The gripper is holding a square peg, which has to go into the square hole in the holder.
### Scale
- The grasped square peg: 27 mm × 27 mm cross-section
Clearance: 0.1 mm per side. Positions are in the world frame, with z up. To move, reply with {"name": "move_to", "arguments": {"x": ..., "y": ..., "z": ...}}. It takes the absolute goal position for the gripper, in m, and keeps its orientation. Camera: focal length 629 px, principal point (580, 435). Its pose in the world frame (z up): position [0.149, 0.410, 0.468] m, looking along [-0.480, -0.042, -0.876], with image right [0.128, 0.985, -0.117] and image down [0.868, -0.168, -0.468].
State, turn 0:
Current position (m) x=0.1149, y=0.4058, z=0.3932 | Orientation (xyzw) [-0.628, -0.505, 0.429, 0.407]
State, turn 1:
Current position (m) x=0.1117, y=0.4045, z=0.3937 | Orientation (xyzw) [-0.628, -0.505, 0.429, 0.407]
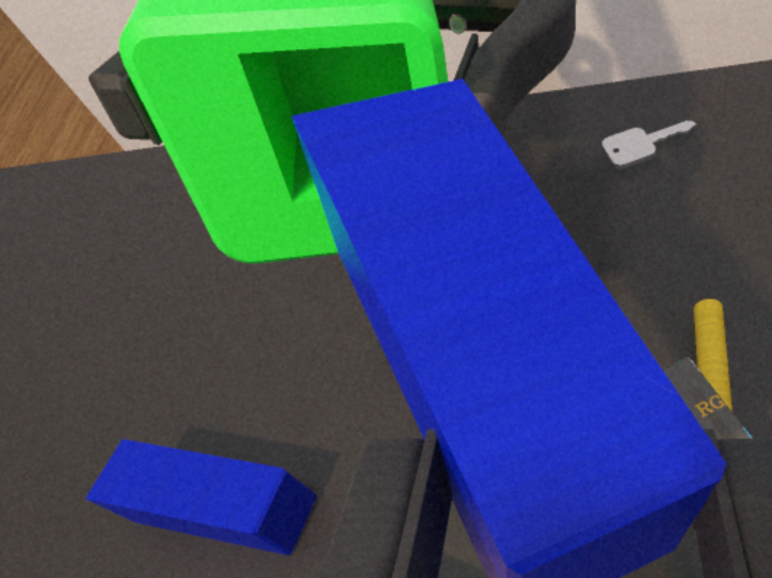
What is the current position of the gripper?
x=0.1117, y=0.4045, z=0.3937
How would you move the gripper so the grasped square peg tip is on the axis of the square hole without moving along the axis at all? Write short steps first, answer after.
Now at x=0.1117, y=0.4045, z=0.3937
Move by x=0.0009, y=-0.0081, z=0.0012
x: 0.1117 + 0.0009 = 0.1126
y: 0.4045 - 0.0081 = 0.3964
z: 0.3937 + 0.0012 = 0.3949
Answer: {"name": "move_to", "arguments": {"x": 0.1126, "y": 0.3964, "z": 0.3949}}
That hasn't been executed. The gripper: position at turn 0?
x=0.1149, y=0.4058, z=0.3932
